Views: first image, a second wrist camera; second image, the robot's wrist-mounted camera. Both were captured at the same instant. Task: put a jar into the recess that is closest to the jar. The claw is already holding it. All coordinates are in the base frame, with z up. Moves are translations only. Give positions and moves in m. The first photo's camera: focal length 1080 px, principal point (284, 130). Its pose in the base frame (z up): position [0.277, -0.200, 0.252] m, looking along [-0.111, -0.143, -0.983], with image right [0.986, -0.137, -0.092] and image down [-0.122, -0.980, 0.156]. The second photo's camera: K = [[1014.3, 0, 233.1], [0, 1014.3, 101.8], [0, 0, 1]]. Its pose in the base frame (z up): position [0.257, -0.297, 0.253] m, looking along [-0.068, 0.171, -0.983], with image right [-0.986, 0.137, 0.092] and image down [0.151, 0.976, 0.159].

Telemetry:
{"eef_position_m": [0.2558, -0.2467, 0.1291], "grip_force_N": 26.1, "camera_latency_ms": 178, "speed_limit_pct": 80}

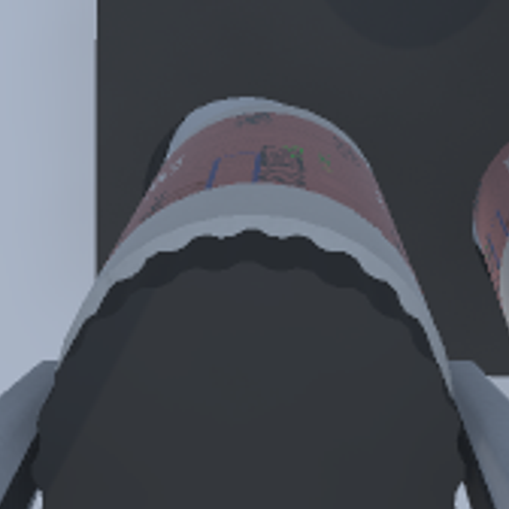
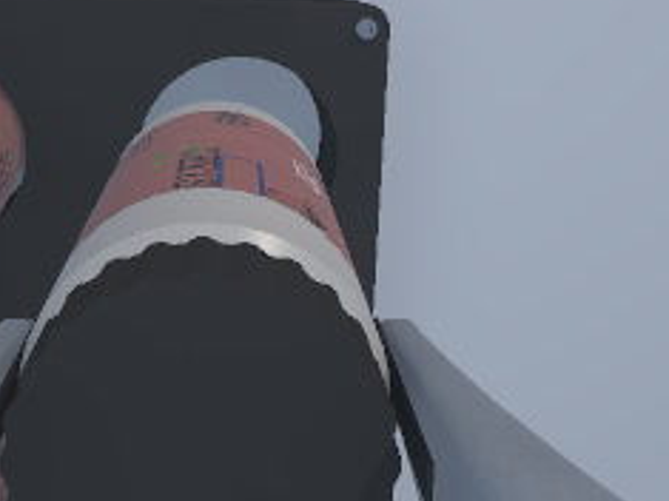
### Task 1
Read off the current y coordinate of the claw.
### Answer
-0.2467 m
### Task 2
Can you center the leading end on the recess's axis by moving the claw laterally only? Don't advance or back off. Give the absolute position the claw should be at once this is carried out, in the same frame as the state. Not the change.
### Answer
[0.2483, -0.2496, 0.1291]
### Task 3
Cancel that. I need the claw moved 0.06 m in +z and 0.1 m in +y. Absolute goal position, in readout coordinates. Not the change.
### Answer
[0.2558, -0.1467, 0.1891]
